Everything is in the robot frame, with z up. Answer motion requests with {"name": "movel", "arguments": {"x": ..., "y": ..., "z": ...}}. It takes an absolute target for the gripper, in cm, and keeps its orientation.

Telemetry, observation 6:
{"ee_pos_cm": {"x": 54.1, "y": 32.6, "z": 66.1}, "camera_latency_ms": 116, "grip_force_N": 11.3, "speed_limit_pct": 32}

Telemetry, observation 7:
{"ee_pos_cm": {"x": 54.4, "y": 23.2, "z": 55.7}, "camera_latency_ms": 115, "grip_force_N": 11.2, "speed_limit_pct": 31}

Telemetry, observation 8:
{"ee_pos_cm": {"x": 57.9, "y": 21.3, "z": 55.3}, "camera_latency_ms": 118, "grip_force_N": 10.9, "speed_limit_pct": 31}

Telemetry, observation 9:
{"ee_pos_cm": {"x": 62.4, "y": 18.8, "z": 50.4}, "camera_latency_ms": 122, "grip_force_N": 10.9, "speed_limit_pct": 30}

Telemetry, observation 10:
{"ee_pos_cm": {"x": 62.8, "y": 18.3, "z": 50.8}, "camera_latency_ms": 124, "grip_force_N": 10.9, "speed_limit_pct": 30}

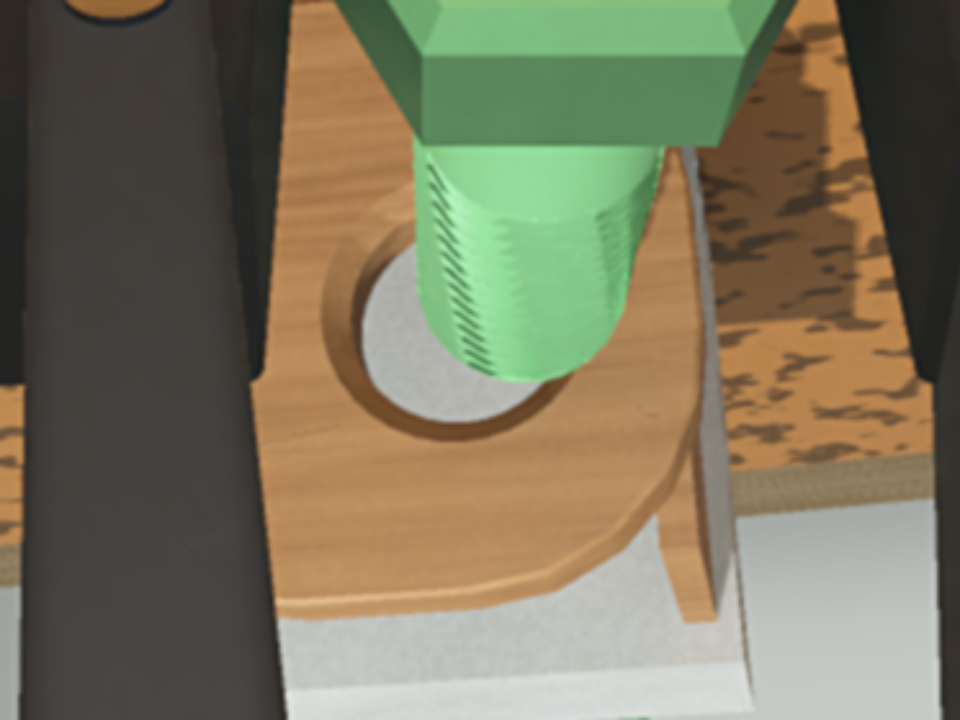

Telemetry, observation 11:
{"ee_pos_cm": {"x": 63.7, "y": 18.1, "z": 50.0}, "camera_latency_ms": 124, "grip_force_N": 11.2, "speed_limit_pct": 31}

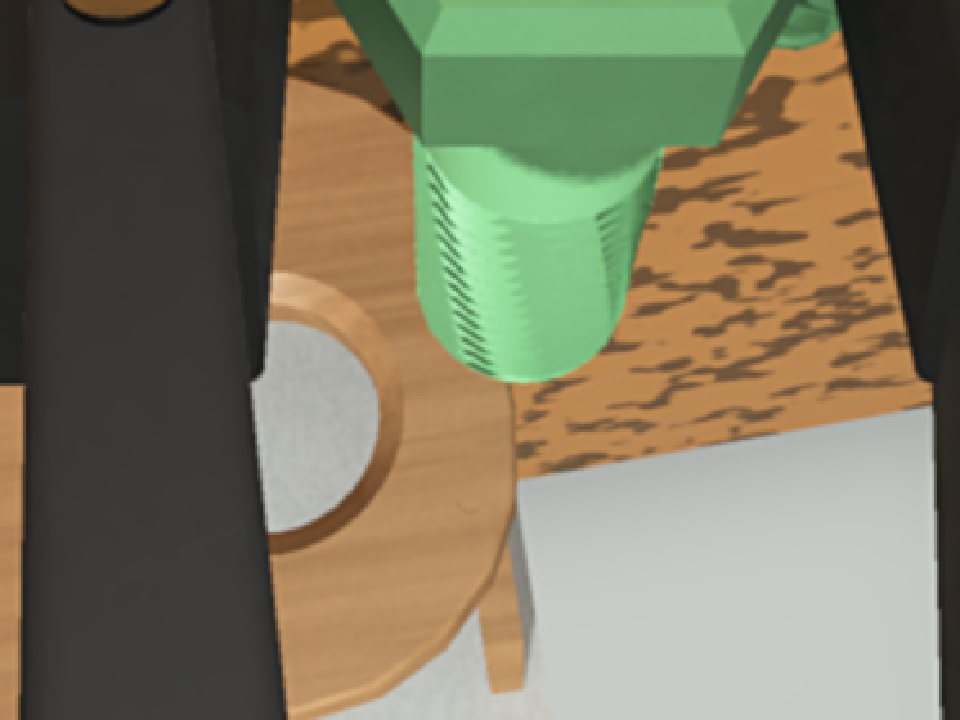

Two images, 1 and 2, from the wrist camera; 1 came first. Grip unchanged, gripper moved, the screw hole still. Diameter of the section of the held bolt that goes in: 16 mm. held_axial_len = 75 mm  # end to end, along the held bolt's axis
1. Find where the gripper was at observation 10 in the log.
{"x": 62.8, "y": 18.3, "z": 50.8}
